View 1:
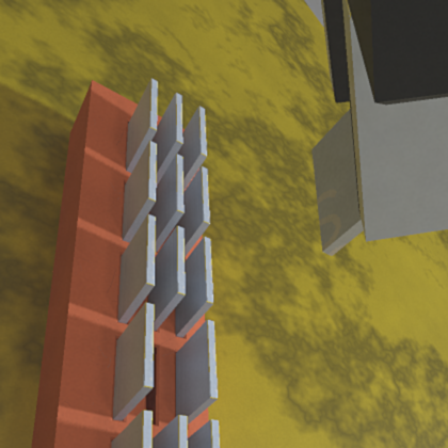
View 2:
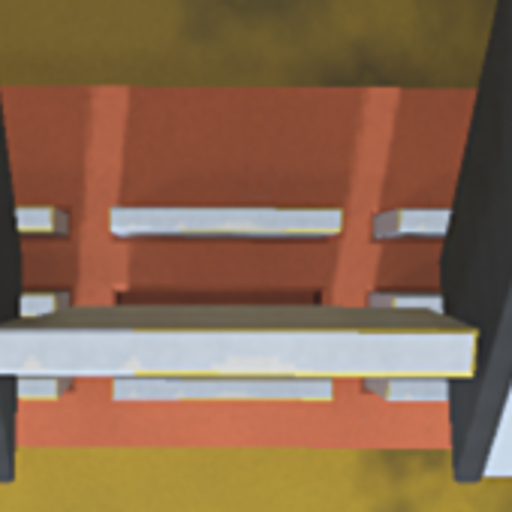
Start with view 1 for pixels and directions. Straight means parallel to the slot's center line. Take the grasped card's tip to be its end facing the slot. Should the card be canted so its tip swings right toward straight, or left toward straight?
Right

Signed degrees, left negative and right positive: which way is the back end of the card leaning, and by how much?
+3.0°

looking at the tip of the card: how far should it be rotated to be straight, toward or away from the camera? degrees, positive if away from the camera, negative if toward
-3.2°

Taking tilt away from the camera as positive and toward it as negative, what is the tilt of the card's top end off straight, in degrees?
-3.2°
